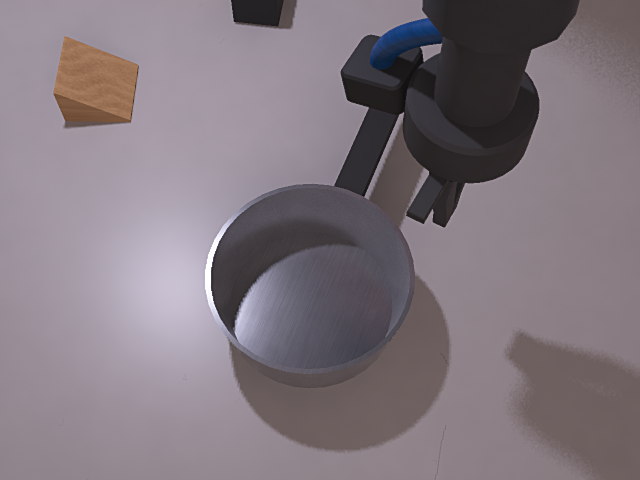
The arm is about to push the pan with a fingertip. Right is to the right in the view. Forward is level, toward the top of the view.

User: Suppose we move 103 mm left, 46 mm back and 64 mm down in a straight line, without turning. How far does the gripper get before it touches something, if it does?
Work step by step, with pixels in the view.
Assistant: Path of the gripper's tip: (444, 213) to (291, 314)
Height above the table: 104 mm to 40 mm
Nothing is in the way.
Answer: All the way
